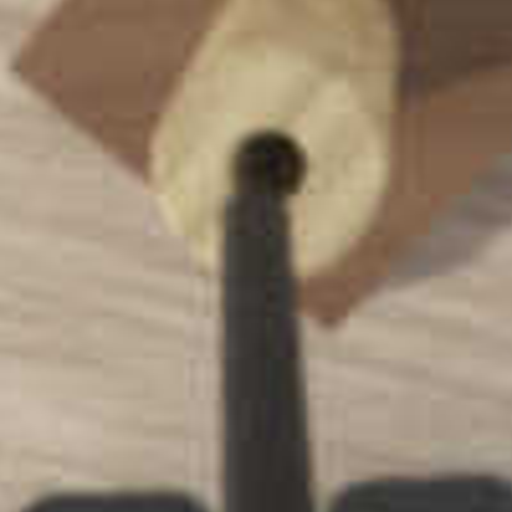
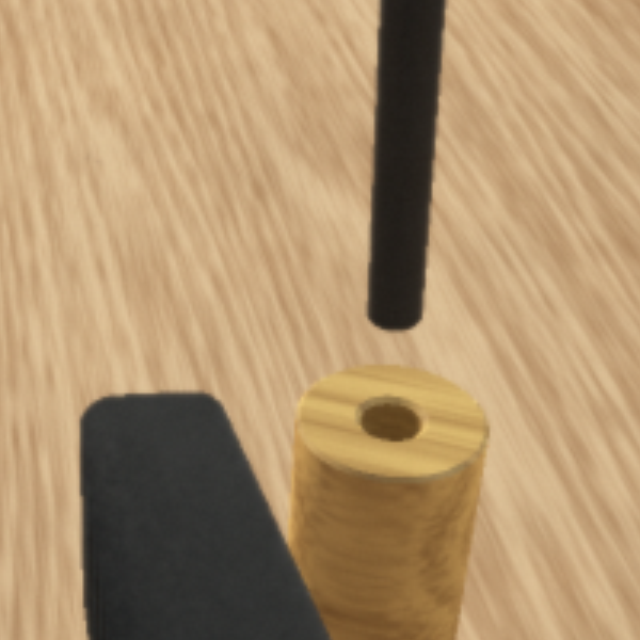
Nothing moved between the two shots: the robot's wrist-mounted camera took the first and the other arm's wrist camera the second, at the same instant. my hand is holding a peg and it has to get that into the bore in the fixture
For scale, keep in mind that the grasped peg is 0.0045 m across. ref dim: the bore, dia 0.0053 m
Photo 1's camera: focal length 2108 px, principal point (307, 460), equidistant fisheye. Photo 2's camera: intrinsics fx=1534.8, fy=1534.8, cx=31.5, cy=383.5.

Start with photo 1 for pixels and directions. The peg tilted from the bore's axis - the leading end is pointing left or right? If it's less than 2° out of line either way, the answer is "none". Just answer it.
Left

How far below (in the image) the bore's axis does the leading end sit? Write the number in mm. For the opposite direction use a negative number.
+0.7

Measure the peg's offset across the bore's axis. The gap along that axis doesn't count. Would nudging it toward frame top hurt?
No
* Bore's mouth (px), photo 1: (270, 168)
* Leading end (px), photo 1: (255, 217)
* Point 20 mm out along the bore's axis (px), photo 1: (248, 245)
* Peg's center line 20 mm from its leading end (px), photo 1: (261, 341)
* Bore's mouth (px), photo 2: (391, 418)
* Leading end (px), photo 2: (394, 315)
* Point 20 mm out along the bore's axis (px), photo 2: (414, 218)
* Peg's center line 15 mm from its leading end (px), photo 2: (403, 165)
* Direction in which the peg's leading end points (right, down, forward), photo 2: [0.12, 0.72, 0.68]
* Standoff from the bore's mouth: 10.8 mm
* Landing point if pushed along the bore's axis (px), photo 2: (383, 418)
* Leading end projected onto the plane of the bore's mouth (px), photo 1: (267, 178)

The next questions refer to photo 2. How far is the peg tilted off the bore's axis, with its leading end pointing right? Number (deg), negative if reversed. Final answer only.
+2

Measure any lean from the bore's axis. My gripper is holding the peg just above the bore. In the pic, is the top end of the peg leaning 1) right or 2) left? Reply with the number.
2
